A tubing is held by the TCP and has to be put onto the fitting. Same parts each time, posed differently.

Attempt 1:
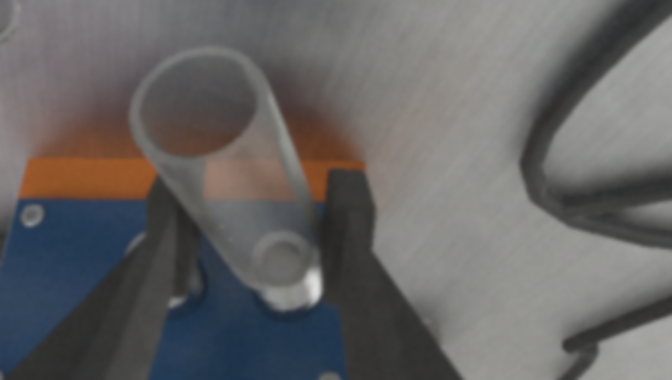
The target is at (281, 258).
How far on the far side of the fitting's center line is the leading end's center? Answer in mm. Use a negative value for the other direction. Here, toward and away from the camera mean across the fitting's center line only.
-1.6
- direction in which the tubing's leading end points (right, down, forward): [0.11, 0.49, 0.87]
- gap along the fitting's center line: 11.2 mm

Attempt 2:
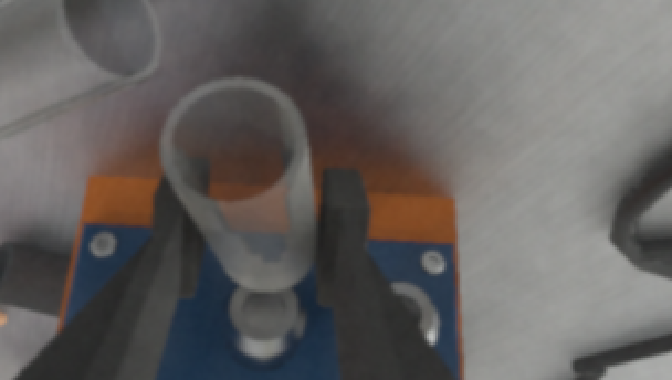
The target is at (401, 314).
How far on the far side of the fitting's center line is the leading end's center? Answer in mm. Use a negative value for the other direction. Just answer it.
+6.0
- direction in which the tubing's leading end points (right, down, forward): [-0.02, 0.38, 0.92]
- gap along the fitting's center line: 1.6 mm

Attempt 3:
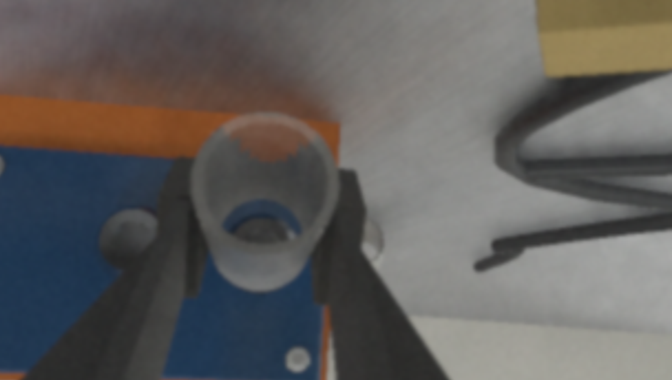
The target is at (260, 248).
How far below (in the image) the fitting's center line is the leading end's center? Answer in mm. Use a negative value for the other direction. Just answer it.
0.0
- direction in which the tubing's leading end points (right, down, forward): [-0.14, 0.27, 0.95]
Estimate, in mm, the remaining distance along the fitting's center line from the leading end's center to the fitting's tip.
Hard to tell when looking along the axis: about 0 to 15 mm. A side view would help.

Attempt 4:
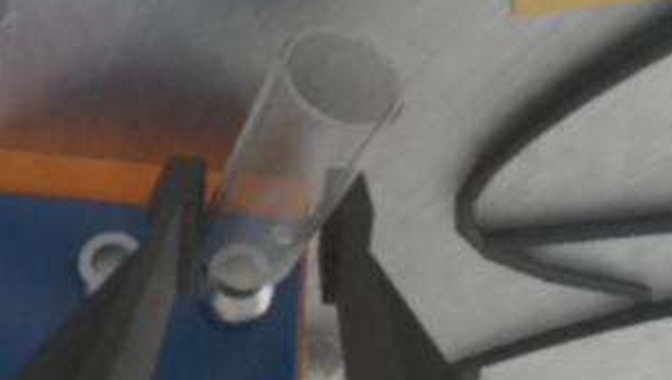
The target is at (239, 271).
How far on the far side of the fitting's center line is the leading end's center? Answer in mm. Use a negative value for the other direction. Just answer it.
-1.8
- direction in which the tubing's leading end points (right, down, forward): [-0.39, 0.56, 0.73]
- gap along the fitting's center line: 18.5 mm

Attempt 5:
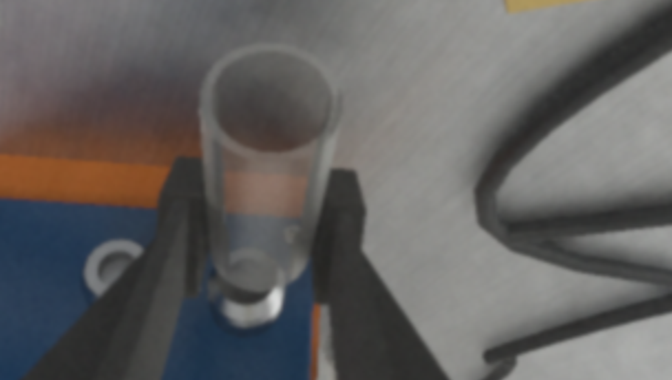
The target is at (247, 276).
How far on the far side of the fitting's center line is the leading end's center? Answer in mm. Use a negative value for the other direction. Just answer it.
+1.3
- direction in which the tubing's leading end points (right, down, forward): [-0.15, 0.50, 0.86]
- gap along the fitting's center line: 14.9 mm

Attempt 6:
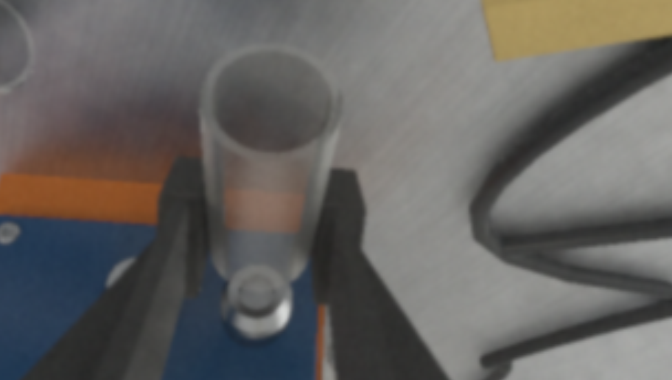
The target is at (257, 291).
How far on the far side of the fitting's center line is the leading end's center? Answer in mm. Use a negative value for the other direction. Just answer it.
0.0
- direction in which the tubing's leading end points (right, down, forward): [-0.15, 0.50, 0.86]
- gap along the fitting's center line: 27.7 mm

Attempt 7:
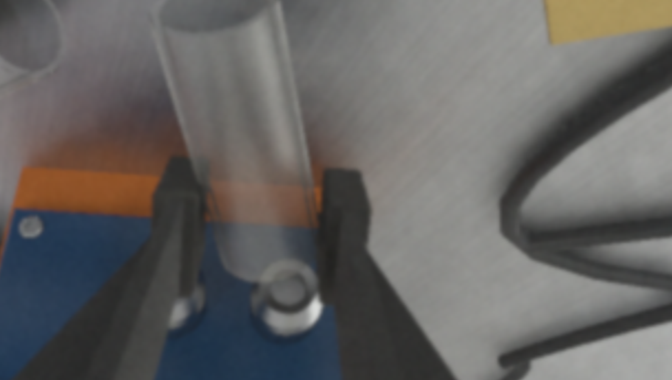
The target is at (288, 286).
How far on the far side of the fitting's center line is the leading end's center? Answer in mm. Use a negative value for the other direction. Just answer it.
-1.1
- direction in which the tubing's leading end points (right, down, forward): [0.10, 0.79, 0.61]
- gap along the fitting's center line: 24.5 mm
